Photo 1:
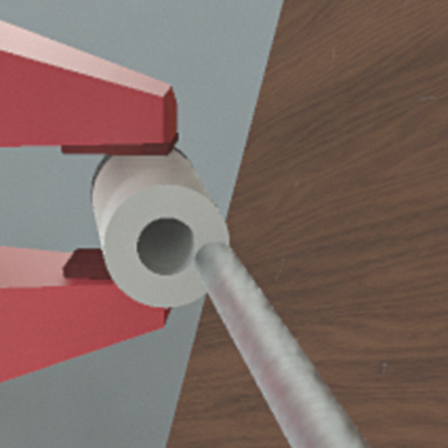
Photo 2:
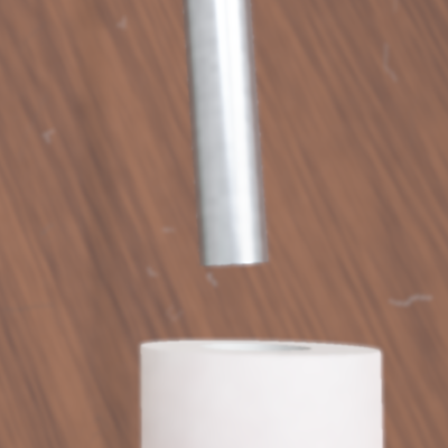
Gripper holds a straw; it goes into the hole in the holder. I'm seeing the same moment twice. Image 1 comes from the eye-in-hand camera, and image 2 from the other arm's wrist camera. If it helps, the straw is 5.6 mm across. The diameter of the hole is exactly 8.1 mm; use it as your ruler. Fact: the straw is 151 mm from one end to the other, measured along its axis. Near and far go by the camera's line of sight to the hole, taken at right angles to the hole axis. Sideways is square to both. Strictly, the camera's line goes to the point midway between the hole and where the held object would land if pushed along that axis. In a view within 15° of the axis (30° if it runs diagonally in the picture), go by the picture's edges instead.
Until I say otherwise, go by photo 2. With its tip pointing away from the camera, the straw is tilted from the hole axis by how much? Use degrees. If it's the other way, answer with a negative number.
1

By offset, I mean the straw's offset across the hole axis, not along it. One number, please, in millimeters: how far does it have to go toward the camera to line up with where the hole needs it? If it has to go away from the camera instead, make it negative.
+5.6 mm

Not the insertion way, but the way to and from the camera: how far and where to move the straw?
5.6 mm closer to the camera
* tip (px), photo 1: [215, 262]
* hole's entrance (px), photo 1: [166, 246]
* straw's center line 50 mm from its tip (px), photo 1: [278, 363]
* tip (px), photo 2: [233, 264]
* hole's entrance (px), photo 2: [254, 347]
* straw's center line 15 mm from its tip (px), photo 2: [222, 89]
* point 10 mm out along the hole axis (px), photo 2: [252, 218]
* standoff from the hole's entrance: 6.6 mm
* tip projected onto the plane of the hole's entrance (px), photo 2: [234, 342]
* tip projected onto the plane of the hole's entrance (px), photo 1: [209, 249]

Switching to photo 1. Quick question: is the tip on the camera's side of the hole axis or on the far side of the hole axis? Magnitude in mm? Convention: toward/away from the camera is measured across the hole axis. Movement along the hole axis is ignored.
far side, 2.8 mm

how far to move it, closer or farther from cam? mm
closer, 2.8 mm
